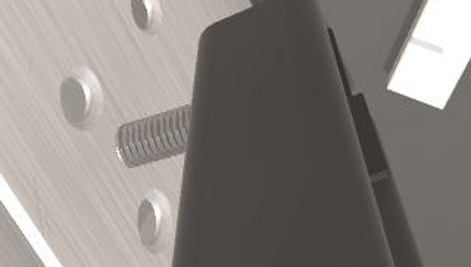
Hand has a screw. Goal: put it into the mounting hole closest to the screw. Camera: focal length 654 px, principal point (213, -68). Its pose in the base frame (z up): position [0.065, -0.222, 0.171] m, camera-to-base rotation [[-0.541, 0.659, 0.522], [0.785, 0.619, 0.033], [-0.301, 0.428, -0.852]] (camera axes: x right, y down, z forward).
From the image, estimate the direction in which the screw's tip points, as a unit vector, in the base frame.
[0.87, -0.46, 0.15]
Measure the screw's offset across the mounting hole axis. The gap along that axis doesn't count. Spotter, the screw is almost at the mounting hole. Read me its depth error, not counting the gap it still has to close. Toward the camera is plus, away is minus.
-2 mm
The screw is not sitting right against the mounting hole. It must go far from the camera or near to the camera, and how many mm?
Near to the camera, by 2 mm.
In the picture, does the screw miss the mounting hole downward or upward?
It misses downward in the picture.
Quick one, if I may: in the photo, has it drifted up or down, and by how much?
Down, 10 mm
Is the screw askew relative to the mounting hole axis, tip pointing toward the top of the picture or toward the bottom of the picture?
down
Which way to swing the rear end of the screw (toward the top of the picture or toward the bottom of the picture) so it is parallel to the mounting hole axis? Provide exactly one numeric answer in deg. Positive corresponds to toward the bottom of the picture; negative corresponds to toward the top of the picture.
6
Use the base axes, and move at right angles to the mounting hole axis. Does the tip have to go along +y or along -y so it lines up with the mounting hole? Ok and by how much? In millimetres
8 mm -y
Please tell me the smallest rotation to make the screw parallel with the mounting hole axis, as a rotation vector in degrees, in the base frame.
[4, 7, -2]
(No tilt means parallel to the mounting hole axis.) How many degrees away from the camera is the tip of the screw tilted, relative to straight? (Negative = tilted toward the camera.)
-6°
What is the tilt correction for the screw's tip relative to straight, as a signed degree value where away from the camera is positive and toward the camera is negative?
+6°
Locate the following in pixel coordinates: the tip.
(126, 146)
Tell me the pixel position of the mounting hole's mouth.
(82, 98)
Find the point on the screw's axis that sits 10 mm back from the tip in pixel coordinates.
(174, 132)
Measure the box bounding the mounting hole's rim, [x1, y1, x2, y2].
[66, 74, 97, 122]
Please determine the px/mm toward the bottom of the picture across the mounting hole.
5.5
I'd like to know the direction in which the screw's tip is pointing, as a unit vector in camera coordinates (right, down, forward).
[-0.88, 0.35, 0.32]
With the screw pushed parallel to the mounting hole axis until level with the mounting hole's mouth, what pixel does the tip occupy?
(94, 151)
